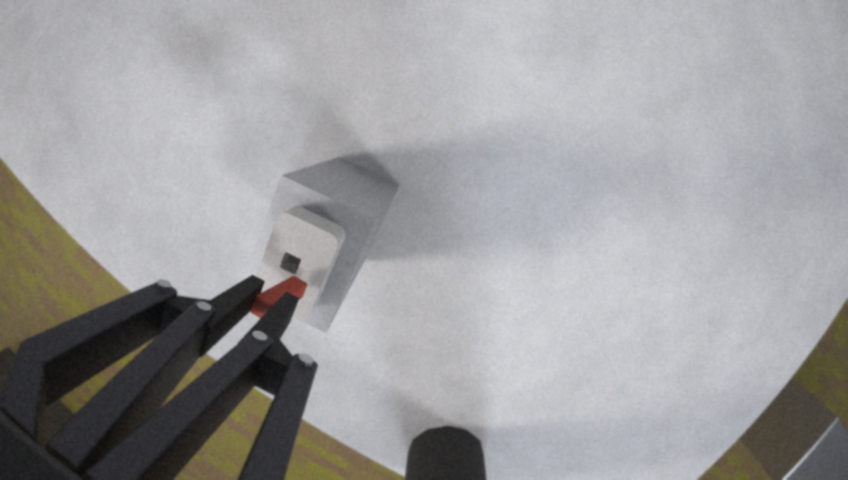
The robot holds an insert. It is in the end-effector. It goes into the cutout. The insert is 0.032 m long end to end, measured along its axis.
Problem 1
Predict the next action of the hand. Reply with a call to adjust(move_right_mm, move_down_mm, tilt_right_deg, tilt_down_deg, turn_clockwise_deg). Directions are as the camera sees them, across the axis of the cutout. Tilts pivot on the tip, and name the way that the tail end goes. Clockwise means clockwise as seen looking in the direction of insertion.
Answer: adjust(-4.8, -8.6, 9, 5, 0)
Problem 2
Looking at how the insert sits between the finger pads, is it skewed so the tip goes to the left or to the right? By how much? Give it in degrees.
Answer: right, 10°
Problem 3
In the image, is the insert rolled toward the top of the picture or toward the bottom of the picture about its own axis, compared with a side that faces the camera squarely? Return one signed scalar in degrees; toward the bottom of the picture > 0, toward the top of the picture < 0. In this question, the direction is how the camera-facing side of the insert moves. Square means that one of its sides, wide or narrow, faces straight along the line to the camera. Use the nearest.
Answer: -33
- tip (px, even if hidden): [298, 286]
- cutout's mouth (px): [290, 263]
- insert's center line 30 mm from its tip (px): [263, 307]
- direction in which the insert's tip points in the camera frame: [0.18, -0.16, 0.97]
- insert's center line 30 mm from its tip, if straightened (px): [274, 314]
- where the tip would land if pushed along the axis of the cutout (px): [302, 281]
